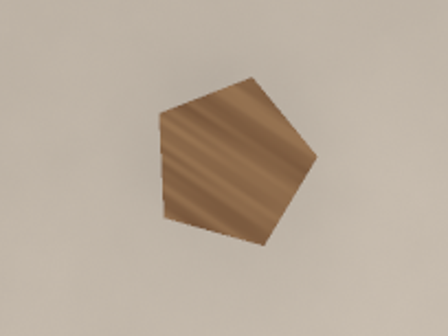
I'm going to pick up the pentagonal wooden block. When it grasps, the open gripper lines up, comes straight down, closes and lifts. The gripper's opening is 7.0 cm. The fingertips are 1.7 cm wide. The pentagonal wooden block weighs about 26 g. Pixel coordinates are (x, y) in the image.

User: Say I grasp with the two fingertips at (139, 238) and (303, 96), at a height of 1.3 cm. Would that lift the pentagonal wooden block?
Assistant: Yes.
